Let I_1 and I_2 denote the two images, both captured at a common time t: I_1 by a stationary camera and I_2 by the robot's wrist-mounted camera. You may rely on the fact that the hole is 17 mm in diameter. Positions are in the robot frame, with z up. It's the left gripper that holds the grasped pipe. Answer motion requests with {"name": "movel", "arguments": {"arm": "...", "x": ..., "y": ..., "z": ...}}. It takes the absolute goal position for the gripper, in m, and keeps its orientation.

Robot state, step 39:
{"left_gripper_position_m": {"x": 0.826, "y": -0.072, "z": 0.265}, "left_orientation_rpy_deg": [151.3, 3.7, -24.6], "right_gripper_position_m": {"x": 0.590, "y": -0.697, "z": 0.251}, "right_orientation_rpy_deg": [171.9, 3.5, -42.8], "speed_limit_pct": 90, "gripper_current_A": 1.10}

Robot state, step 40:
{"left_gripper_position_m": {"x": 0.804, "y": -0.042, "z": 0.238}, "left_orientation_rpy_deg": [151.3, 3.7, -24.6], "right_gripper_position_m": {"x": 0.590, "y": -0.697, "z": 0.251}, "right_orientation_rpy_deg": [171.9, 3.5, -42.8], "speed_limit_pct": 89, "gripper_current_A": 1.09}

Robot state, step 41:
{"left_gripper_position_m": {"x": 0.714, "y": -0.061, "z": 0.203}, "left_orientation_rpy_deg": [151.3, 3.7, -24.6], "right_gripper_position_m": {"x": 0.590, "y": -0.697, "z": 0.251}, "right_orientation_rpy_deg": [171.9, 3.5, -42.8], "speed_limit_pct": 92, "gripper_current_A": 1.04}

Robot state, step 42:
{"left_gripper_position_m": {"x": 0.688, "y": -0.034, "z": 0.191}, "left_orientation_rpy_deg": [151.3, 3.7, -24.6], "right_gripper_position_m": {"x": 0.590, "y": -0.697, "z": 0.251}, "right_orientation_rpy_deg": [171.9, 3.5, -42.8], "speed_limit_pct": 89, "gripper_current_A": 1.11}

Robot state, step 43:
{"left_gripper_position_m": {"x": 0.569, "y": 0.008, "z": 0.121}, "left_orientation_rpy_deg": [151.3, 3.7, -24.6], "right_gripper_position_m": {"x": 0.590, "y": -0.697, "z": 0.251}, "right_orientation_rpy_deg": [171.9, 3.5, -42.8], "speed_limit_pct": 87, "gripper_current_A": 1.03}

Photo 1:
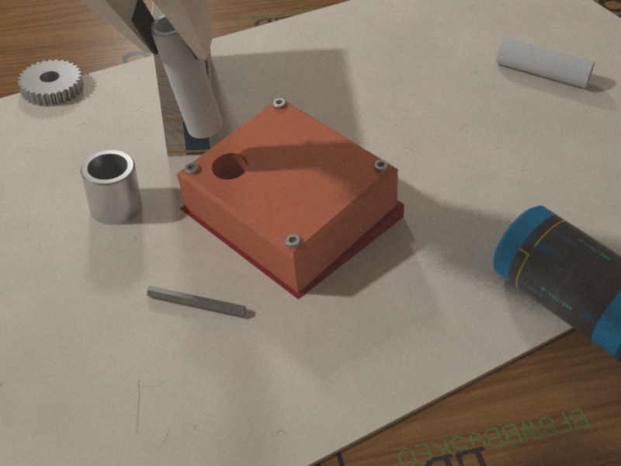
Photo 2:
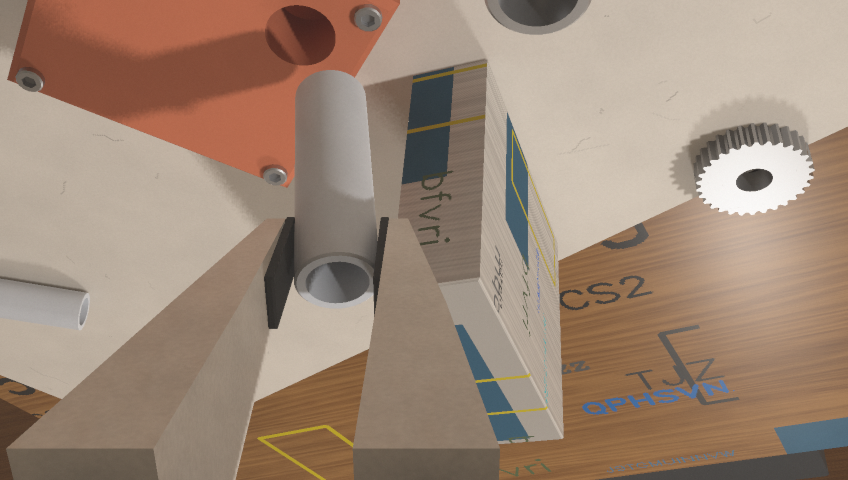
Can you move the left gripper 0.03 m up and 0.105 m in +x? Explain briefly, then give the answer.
Now at {"x": 0.569, "y": 0.008, "z": 0.121}
Move by {"x": 0.105, "y": 0.000, "z": 0.030}
x: 0.569 + 0.105 = 0.674
y: 0.008 + 0.000 = 0.008
z: 0.121 + 0.030 = 0.151
So: {"name": "movel", "arguments": {"arm": "left", "x": 0.674, "y": 0.008, "z": 0.151}}

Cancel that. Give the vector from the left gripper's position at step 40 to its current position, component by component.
{"x": -0.235, "y": 0.050, "z": -0.117}

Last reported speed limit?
87%
